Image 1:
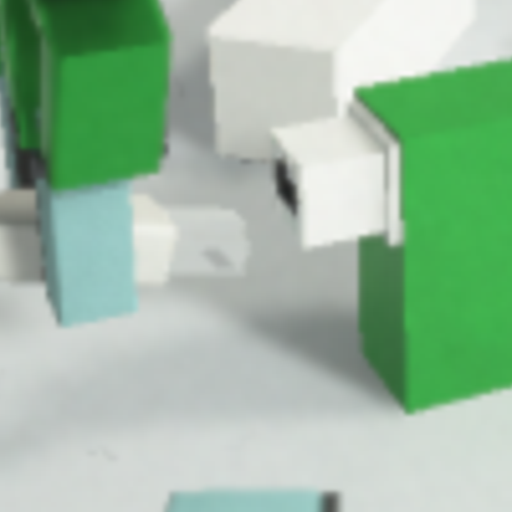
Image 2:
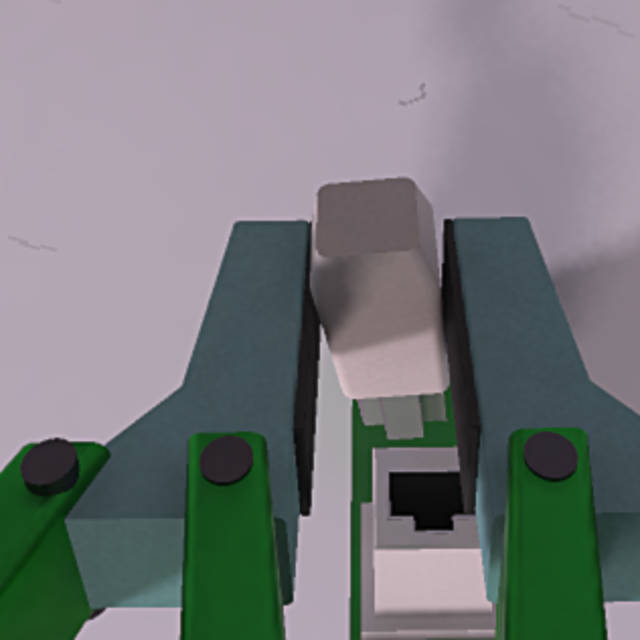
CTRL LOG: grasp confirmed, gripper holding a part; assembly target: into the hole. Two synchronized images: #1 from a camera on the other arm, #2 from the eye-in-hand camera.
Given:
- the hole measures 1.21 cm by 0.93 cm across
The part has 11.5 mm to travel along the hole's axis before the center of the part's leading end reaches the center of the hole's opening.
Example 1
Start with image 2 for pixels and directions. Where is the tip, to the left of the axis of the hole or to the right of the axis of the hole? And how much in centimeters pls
left, 0.41 cm

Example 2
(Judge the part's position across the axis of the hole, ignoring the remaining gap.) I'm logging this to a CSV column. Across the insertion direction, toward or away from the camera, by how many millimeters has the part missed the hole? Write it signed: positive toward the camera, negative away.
-6.4

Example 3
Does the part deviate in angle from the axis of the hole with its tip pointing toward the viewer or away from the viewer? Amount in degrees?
away, 18°
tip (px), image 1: (233, 242)
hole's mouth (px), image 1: (286, 188)
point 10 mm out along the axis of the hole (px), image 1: (233, 199)
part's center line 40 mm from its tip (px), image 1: (18, 236)
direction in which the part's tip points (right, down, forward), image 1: [0.81, 0.05, 0.58]
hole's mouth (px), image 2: (431, 493)
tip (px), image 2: (404, 400)
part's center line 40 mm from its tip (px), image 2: (374, 252)
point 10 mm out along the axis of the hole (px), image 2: (432, 446)
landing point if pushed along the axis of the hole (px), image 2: (403, 454)
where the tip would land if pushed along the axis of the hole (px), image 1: (294, 229)
